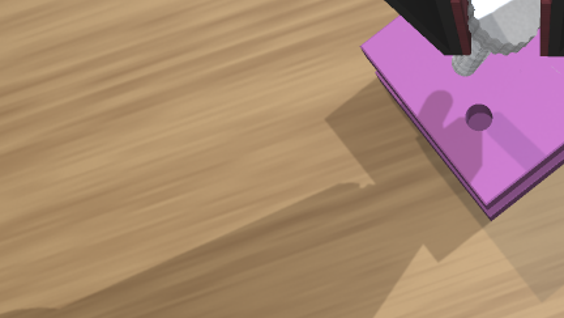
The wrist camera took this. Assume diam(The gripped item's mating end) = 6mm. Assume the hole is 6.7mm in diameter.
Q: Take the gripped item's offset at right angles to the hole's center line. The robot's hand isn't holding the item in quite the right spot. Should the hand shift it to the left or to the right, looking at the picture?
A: It should shift it to the right.
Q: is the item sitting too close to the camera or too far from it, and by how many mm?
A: too far from the camera, 9 mm
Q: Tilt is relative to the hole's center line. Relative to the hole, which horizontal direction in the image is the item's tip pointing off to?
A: Left
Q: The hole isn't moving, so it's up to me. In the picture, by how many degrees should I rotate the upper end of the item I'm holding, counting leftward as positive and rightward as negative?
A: 19°
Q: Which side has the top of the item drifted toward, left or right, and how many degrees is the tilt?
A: Right, 19°
